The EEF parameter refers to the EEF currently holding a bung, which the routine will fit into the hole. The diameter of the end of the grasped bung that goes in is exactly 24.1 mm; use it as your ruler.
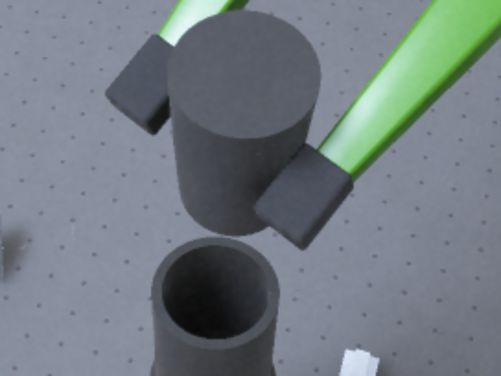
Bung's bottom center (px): [234, 185]
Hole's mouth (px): [215, 290]
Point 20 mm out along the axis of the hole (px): [216, 242]
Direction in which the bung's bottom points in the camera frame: [-0.01, 0.52, 0.85]
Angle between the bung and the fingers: 72.1°
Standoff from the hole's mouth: 41 mm
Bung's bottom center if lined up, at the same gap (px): [218, 184]
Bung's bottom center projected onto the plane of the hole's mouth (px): [229, 292]

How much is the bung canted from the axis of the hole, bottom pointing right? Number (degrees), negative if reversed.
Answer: -0.9

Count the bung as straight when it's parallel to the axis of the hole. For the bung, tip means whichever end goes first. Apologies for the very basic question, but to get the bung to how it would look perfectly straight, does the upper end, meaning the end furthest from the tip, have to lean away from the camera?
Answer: Yes

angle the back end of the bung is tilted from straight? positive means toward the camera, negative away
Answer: +7.9°
